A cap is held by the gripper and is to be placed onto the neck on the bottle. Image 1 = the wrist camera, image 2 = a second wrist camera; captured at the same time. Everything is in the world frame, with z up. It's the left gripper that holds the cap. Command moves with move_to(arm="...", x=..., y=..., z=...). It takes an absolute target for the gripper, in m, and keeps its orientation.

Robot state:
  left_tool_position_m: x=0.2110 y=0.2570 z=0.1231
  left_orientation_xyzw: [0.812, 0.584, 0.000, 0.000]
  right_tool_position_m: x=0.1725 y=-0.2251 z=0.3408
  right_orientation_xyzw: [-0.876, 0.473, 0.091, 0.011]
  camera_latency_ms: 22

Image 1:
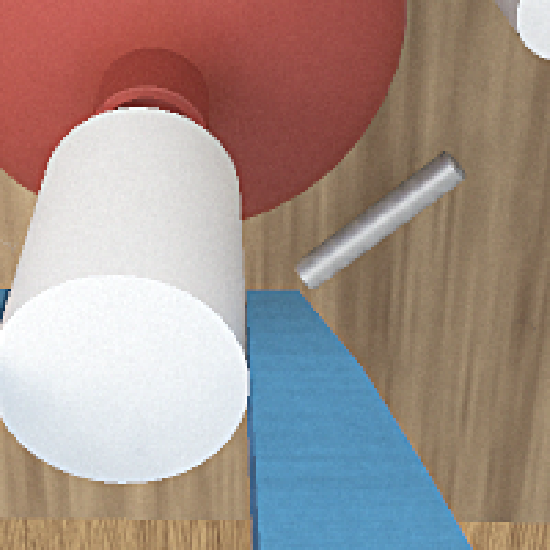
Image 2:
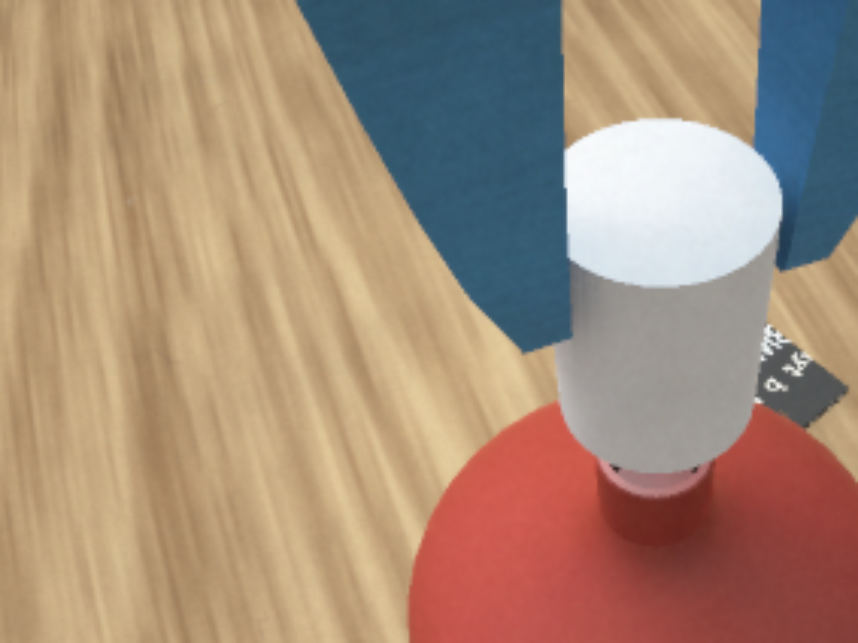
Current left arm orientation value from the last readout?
[0.812, 0.584, 0.000, 0.000]
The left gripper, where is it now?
x=0.2110 y=0.2570 z=0.1231
